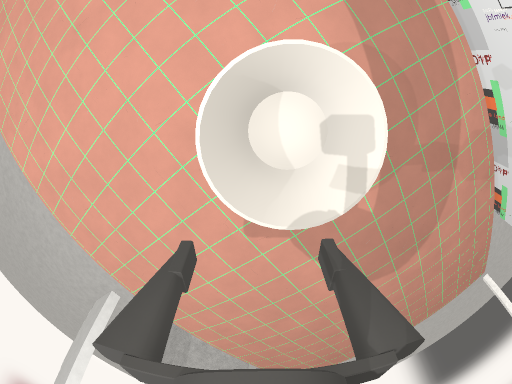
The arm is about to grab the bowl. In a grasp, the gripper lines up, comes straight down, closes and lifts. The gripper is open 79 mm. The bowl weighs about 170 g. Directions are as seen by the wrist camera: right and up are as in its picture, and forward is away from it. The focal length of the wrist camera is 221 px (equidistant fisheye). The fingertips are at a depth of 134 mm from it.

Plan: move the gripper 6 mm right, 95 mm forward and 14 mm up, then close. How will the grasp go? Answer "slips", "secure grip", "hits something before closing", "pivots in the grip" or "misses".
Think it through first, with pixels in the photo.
Open fingertips: [224, 214] and [299, 213]
Their height above the table: 28 mm
Way in: a finger hits the bowl at [305, 227].
Answer: hits something before closing

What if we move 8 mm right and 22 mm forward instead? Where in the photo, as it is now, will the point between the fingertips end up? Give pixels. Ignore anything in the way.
[268, 243]

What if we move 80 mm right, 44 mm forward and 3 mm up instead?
[349, 231]
